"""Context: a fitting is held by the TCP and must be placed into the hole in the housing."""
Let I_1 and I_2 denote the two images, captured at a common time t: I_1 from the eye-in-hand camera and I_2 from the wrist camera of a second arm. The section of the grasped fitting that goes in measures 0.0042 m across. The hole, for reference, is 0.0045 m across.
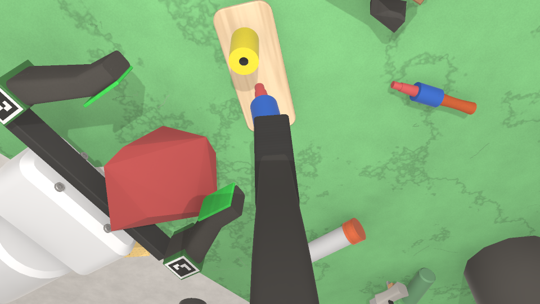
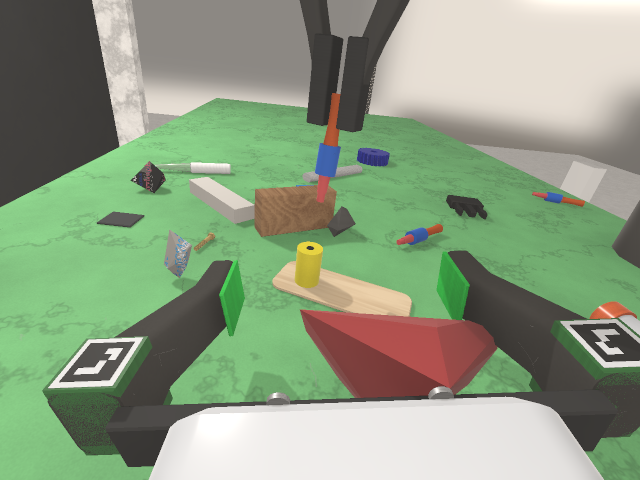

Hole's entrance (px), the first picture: (243, 61)
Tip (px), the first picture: (259, 86)
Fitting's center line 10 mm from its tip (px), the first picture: (262, 99)
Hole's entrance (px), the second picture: (310, 248)
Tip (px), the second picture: (320, 201)
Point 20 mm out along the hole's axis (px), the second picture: (313, 215)
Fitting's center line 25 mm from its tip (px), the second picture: (328, 154)
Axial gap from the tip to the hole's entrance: 25.4 mm
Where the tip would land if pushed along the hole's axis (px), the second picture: (315, 242)
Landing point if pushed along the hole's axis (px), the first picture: (259, 58)
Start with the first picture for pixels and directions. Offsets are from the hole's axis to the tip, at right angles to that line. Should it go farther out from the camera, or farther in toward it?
Farther out from the camera, 2.1 mm.
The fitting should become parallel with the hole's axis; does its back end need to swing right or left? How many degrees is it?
Left, 7°
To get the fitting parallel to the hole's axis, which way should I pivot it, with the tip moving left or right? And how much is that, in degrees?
Right, 7°
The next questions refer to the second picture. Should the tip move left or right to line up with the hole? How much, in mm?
Left, 2.5 mm
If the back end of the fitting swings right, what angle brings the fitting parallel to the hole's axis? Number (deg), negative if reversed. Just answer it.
-4
